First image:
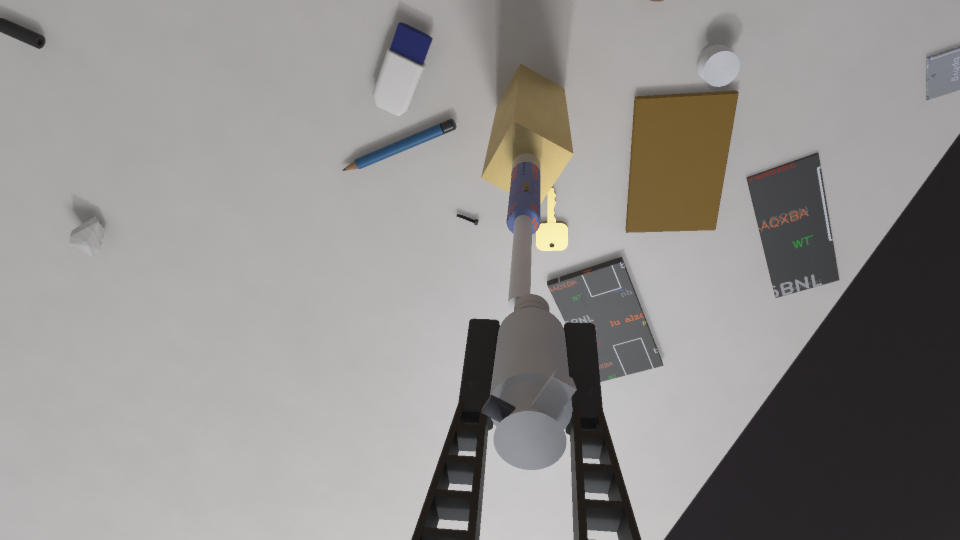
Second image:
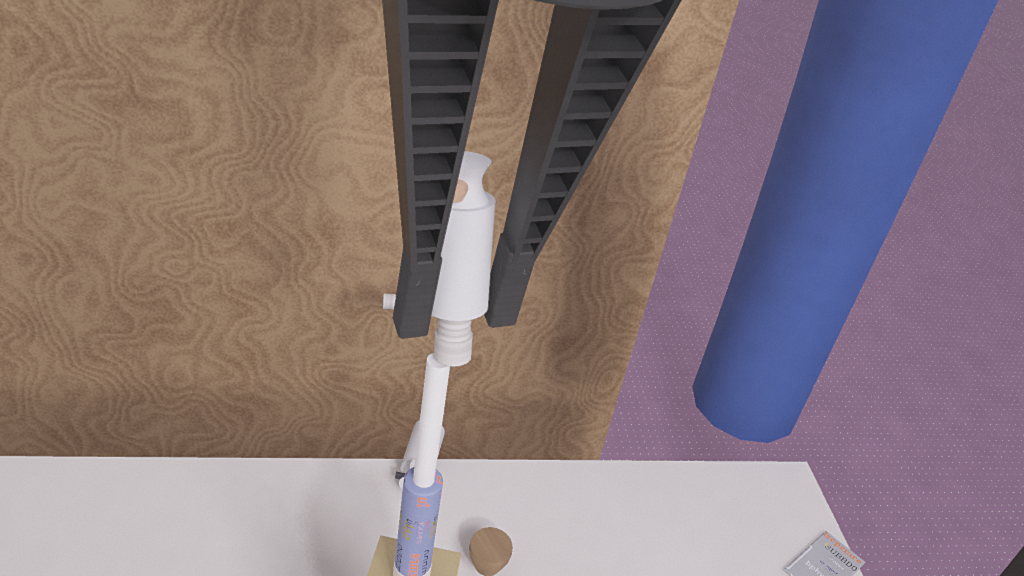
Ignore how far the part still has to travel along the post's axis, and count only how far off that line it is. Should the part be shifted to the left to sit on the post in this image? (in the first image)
Yes
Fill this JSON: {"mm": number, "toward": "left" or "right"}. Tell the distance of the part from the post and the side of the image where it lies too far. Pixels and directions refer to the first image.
{"mm": 4.1, "toward": "right"}
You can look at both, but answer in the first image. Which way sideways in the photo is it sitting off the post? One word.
right
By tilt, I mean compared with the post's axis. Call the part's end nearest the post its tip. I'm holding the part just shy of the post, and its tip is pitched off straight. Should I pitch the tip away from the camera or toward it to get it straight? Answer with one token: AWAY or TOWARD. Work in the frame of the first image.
TOWARD
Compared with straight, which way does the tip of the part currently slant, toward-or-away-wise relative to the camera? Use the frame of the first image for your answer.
Away from the camera
